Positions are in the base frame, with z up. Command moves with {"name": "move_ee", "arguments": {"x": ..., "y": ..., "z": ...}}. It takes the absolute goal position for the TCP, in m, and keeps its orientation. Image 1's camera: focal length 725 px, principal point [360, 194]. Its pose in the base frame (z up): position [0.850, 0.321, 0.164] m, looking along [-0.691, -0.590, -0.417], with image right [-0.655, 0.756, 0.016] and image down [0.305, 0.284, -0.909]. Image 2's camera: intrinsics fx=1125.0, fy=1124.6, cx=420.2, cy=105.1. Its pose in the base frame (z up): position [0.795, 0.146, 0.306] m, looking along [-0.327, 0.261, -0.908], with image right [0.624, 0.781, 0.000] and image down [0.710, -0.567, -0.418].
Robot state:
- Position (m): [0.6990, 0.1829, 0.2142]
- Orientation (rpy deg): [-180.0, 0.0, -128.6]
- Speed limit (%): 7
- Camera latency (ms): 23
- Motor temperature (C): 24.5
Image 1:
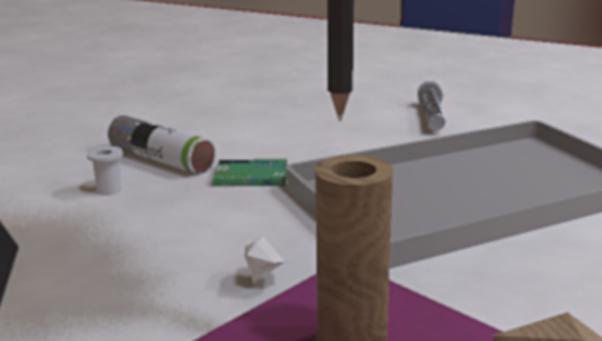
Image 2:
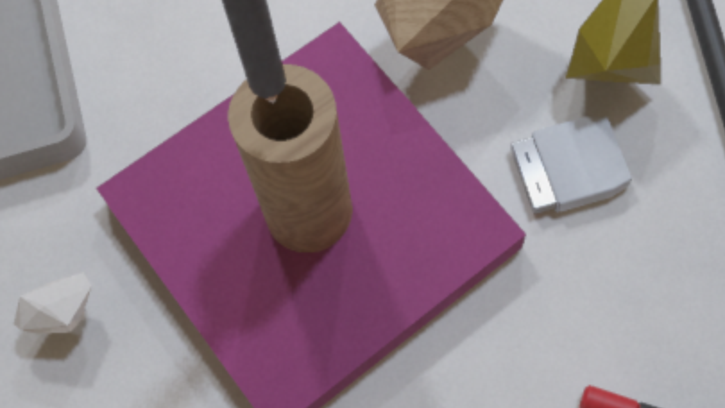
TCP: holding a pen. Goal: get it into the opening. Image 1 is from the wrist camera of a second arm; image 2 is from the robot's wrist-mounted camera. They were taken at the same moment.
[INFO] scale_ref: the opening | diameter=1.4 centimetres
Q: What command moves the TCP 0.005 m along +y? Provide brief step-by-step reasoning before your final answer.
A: Now at [0.6990, 0.1829, 0.2142]
Move by [0.0000, 0.0050, 0.0000]
x: 0.6990 + 0.0000 = 0.6990
y: 0.1829 + 0.0050 = 0.1879
z: 0.2142 + 0.0000 = 0.2142
Final answer: {"name": "move_ee", "arguments": {"x": 0.6990, "y": 0.1879, "z": 0.2142}}

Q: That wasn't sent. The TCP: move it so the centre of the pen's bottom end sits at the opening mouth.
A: {"name": "move_ee", "arguments": {"x": 0.6955, "y": 0.1857, "z": 0.1985}}
